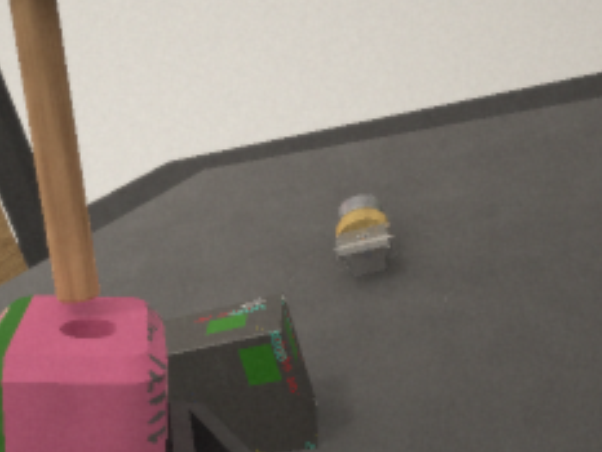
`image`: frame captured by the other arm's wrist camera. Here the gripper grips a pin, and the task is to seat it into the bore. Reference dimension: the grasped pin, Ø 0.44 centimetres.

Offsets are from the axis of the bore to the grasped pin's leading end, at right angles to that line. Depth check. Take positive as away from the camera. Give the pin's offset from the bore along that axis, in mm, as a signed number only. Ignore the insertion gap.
+5.4
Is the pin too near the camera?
No
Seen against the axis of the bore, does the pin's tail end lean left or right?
Left
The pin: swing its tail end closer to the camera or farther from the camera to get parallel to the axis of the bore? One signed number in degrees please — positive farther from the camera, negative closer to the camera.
-5.2
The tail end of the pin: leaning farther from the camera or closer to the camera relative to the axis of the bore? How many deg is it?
5.2° farther
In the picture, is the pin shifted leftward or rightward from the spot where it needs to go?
It's shifted leftward.
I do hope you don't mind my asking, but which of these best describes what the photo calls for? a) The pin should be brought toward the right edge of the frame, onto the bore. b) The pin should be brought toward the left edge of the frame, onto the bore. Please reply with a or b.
a
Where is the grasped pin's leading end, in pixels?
(78, 298)
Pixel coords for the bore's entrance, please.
(88, 328)
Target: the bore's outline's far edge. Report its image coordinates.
(88, 318)
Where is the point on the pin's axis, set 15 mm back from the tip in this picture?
(55, 148)
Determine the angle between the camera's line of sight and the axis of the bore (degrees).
69.8
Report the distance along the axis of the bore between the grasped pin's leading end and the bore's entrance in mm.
1.2 mm
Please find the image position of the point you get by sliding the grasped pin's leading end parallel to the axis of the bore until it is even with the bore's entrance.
(79, 310)
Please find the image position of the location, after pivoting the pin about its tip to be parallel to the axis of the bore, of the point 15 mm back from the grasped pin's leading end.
(76, 147)
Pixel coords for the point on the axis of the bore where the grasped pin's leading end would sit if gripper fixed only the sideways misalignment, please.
(88, 315)
